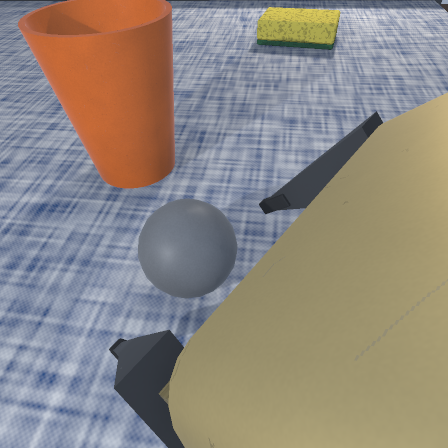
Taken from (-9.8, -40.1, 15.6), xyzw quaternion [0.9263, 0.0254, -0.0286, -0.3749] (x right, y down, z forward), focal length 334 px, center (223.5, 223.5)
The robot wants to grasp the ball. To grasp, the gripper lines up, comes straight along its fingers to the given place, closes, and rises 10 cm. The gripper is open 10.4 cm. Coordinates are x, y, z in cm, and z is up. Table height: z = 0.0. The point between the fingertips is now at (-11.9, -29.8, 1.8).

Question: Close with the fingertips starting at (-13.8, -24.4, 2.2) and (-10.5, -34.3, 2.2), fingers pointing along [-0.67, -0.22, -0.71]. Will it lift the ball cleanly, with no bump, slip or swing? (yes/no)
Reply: yes
